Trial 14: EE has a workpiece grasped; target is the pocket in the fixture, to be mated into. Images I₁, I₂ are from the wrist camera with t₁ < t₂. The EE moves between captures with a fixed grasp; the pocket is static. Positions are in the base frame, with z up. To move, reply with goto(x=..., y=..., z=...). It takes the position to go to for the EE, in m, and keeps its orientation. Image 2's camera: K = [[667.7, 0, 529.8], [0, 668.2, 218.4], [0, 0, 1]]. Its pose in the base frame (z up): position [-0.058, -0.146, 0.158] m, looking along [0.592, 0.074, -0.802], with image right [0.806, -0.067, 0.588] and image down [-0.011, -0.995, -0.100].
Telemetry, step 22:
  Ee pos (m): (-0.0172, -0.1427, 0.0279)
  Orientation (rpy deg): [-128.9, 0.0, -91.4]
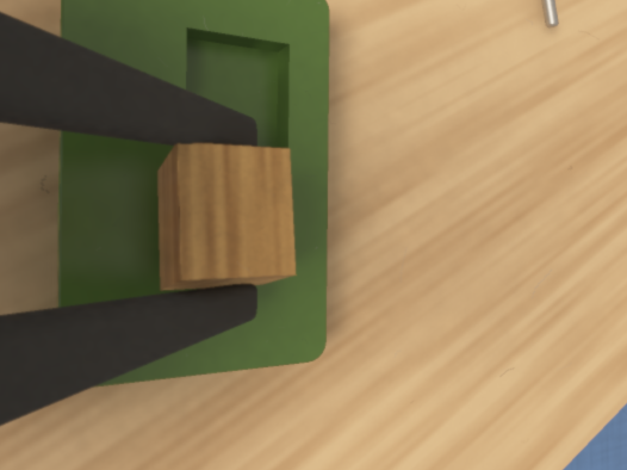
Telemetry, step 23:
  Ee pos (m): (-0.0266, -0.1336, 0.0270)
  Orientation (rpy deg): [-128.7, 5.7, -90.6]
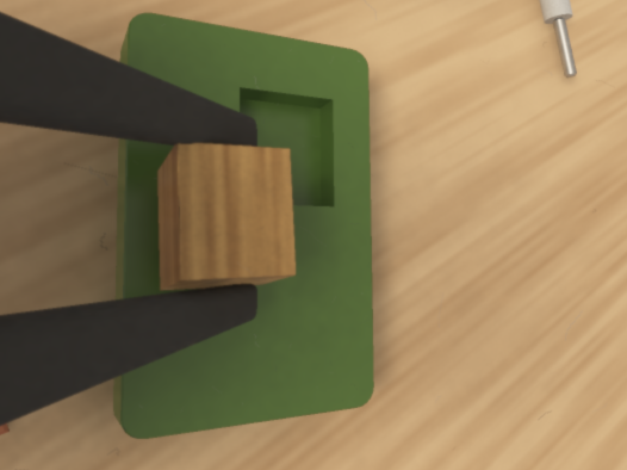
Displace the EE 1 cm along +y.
goto(x=-0.0266, y=-0.1236, z=0.0270)

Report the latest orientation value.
[-128.7, 5.7, -90.6]
